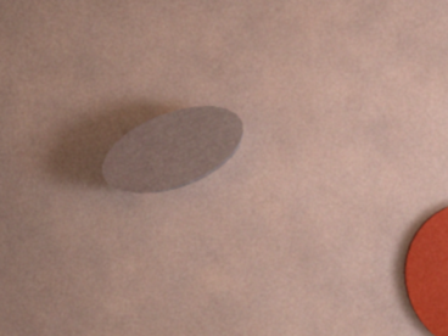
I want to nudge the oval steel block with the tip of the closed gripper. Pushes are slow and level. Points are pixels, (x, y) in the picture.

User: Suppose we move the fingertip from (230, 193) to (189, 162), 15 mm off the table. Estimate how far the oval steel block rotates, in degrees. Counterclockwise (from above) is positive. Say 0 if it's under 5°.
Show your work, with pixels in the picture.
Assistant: In the picture, it goes mostly left.
The center of mass is at (175, 150).
The push's line passes through the center of mass.
Pushing left, through the center of mass, slides it with almost no turn.
Answer: 0
